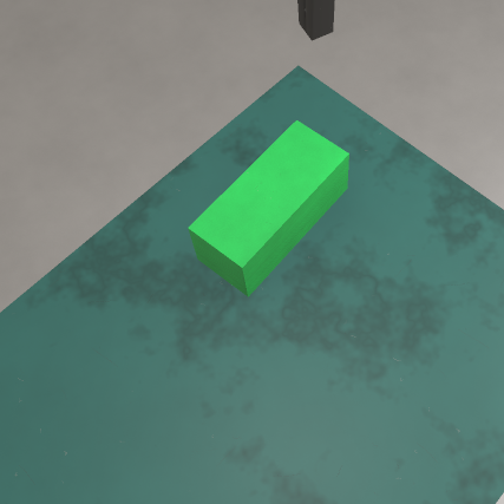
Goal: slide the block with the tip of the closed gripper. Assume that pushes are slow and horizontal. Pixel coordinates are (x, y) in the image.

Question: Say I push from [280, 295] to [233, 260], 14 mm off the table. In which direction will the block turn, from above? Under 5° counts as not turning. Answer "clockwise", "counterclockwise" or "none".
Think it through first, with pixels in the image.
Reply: In the image, it goes mostly left.
The center of mass is at [272, 206]. Projected to the push's height, it's at [273, 213].
The push's line passes below the center of mass.
Pushing left, below the center of mass, turns it clockwise.
Answer: clockwise
